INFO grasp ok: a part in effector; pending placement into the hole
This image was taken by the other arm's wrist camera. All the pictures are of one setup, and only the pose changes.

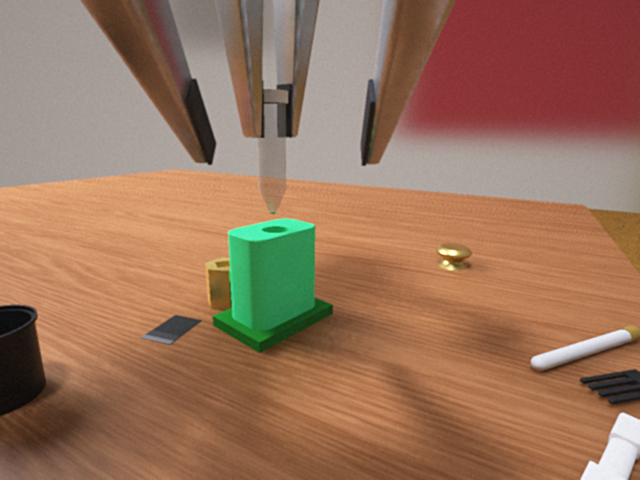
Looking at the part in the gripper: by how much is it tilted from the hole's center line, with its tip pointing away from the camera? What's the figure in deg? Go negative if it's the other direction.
0

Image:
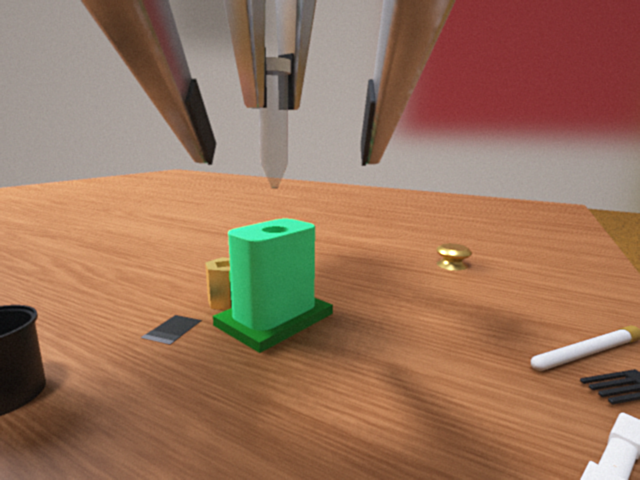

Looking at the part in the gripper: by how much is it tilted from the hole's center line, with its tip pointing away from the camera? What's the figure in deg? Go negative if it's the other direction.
0

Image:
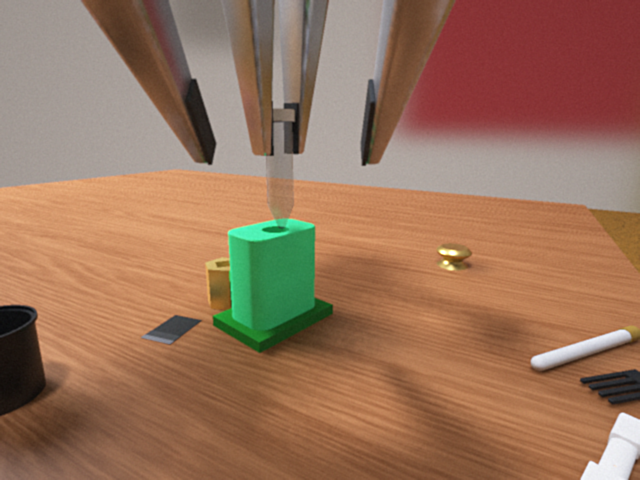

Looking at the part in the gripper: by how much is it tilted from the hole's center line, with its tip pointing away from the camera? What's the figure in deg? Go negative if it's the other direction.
-2

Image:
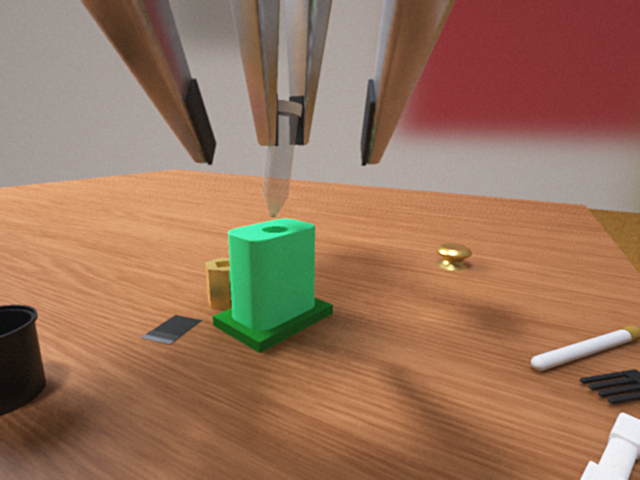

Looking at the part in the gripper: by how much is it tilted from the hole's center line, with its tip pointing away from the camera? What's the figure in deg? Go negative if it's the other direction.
-5

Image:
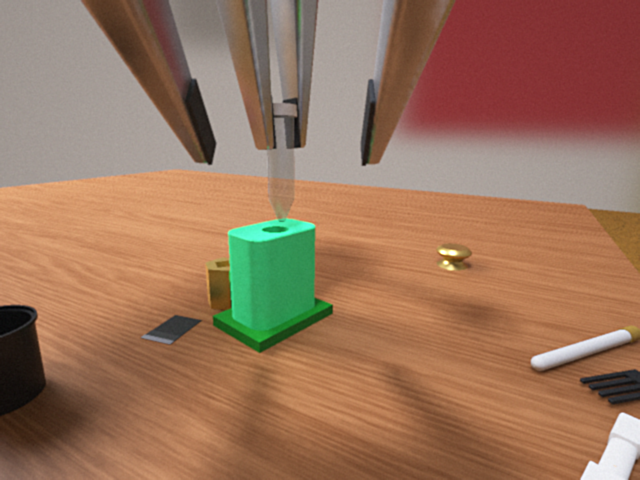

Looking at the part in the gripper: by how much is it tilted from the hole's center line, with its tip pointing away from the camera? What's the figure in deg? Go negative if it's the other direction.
-4

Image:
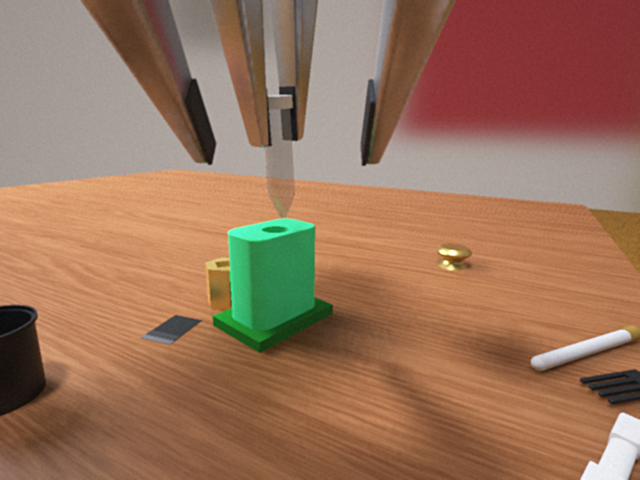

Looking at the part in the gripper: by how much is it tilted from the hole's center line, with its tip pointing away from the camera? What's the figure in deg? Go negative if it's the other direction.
+6

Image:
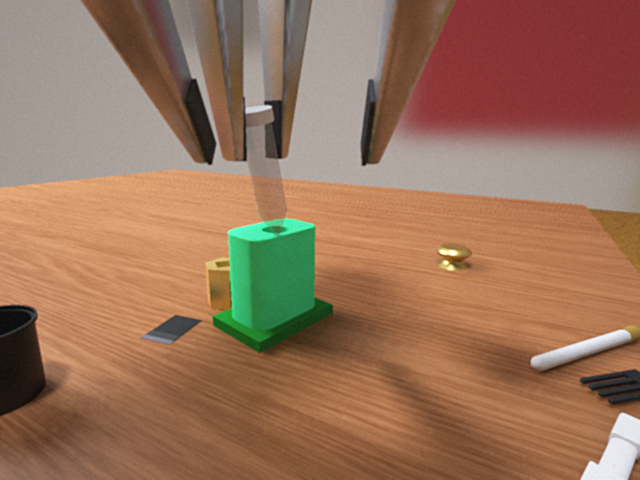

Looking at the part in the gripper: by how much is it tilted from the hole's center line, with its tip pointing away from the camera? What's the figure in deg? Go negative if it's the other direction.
+11

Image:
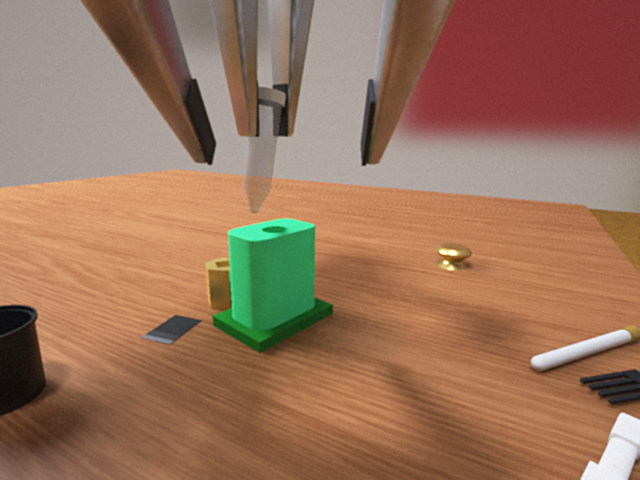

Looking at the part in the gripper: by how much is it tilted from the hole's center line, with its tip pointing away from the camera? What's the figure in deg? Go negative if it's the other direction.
-7
